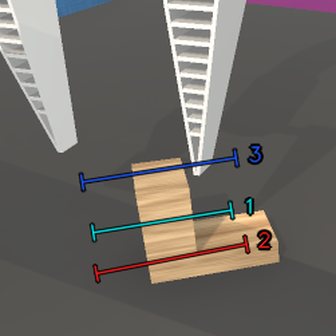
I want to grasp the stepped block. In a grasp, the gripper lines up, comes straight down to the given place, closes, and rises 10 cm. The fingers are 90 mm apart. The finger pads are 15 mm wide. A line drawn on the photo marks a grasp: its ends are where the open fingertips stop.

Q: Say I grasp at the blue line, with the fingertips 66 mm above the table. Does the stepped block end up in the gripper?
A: No.
